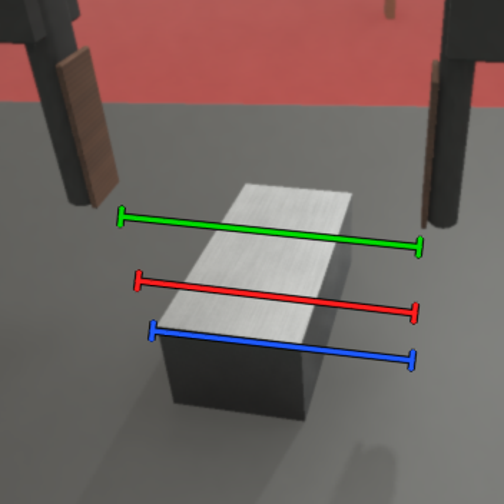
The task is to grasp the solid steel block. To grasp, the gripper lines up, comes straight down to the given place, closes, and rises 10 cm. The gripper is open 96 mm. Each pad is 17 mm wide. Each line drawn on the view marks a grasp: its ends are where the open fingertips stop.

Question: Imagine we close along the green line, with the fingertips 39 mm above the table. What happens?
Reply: The fingers miss it, and close on air.
